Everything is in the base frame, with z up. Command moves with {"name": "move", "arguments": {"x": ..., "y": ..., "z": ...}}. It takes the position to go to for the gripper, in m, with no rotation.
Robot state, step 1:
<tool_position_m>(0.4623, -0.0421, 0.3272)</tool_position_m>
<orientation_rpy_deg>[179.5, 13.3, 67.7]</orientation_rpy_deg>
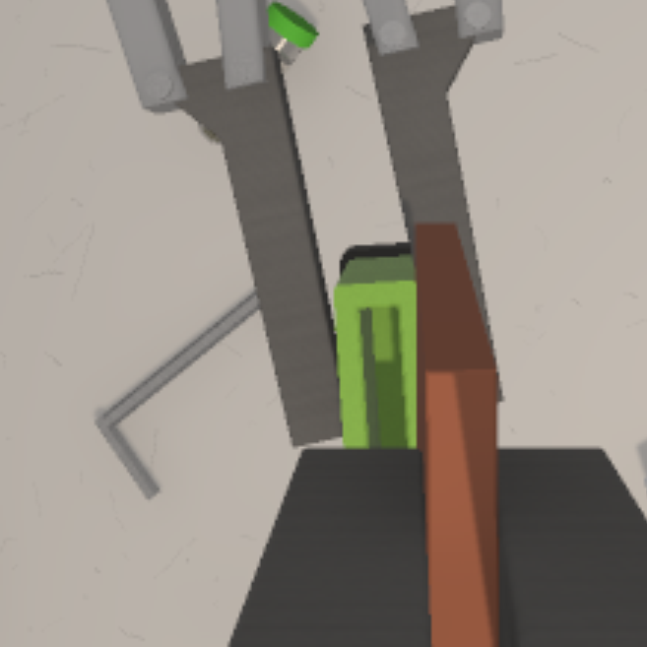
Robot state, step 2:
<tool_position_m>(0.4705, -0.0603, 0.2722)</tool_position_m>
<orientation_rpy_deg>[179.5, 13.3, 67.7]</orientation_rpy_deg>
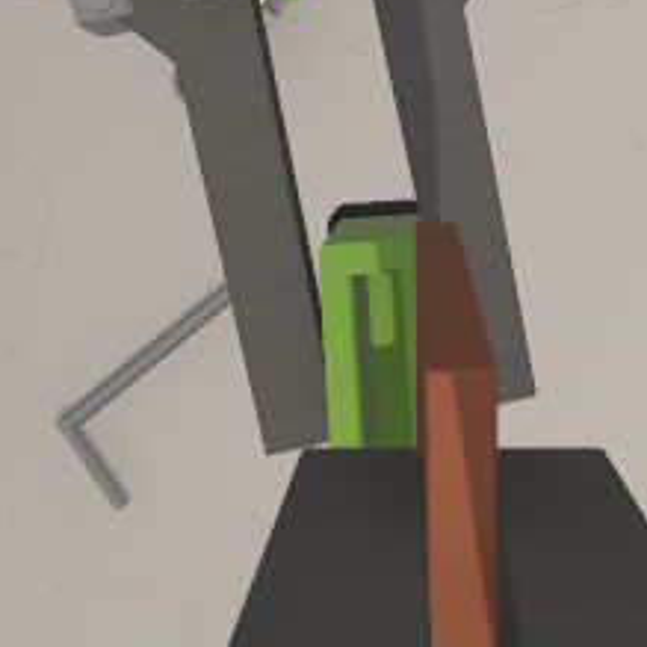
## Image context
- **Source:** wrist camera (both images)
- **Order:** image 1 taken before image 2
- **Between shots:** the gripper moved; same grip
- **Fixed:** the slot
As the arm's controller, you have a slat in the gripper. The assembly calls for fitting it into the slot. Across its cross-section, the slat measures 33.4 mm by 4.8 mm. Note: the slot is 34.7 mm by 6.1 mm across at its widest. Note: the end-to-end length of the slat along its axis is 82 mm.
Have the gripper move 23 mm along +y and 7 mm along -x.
{"name": "move", "arguments": {"x": 0.4635, "y": -0.0373, "z": 0.2722}}

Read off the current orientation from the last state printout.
[179.5, 13.3, 67.7]

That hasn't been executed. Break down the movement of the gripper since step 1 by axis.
(0.0082, -0.0182, -0.0550)
